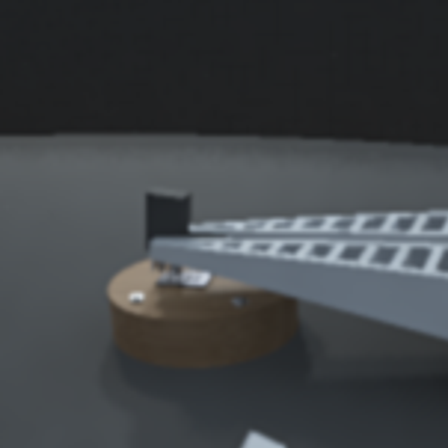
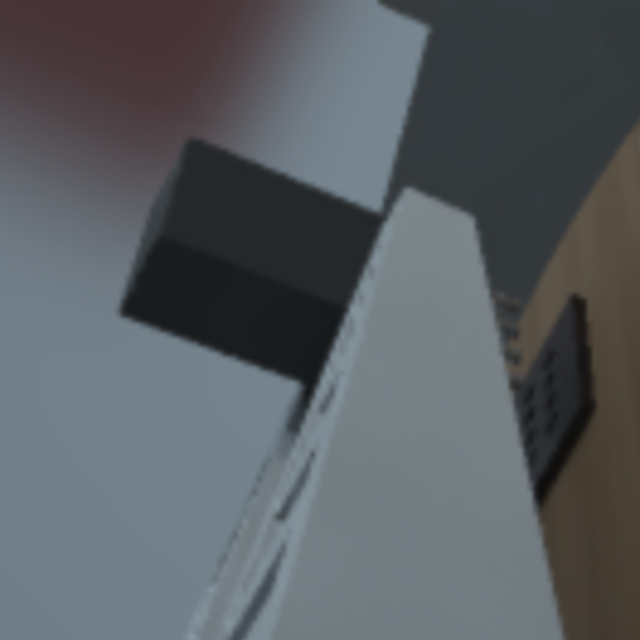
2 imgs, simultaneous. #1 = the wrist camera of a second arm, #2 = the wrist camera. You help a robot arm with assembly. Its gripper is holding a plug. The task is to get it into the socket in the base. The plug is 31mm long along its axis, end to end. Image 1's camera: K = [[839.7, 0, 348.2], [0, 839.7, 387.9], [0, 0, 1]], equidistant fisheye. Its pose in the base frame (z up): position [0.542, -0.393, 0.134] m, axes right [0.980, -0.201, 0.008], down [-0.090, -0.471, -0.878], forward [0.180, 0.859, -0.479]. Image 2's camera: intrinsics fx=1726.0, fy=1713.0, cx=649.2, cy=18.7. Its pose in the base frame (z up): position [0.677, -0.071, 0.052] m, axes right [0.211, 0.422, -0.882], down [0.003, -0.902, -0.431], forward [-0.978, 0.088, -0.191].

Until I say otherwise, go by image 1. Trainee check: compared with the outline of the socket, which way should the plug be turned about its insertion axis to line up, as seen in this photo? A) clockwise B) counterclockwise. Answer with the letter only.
B

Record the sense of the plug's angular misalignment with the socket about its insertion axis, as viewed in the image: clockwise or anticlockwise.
clockwise

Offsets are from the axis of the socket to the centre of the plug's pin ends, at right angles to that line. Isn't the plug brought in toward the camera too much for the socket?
No

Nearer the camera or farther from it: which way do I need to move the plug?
Nearer the camera.

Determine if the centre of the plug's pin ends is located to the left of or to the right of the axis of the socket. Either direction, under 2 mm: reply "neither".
left

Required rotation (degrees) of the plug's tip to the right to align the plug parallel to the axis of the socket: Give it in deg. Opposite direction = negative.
5.4

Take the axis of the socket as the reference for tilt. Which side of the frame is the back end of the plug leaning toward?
Right

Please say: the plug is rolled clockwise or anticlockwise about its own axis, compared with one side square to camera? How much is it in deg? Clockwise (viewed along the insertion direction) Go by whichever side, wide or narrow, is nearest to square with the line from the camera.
Unclear from this view: probably between 64.0° clockwise and 19.0° clockwise. A closer look or another angle would help.
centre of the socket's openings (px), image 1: (184, 277)
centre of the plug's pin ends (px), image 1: (166, 271)
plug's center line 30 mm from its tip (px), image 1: (168, 196)
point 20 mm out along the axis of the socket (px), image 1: (180, 228)
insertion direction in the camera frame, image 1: [-0.01, 0.88, 0.48]
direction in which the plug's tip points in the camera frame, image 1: [-0.10, 0.87, 0.48]
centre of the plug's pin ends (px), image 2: (509, 360)
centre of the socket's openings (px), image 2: (539, 408)
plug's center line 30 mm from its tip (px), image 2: (169, 227)
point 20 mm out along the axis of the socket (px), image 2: (310, 309)
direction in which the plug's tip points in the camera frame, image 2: [0.87, 0.41, 0.28]
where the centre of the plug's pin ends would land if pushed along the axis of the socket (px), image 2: (537, 373)
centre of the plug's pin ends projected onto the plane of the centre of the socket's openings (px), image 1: (167, 277)

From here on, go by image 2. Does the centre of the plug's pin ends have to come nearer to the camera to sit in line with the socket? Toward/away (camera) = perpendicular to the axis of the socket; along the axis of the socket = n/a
yes

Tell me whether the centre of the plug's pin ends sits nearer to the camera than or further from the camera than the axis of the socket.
further
